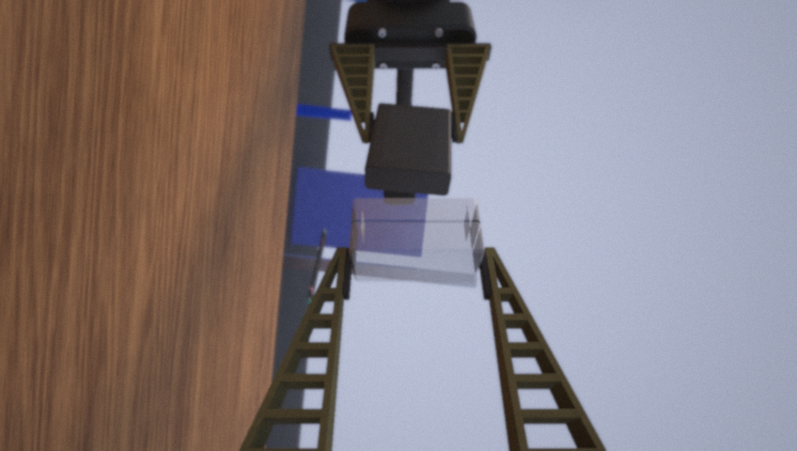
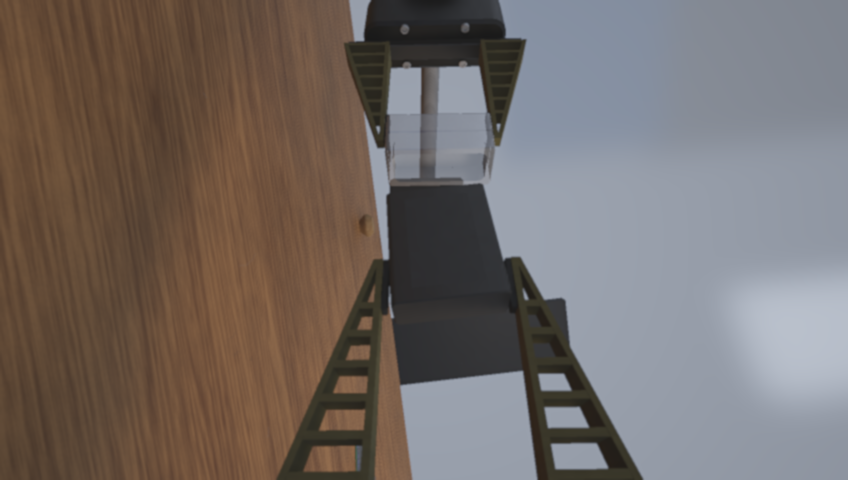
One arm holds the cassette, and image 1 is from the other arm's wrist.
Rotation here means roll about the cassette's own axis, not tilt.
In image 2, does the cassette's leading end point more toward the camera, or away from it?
Away
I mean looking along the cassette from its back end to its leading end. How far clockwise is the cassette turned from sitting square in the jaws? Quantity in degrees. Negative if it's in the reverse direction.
-3
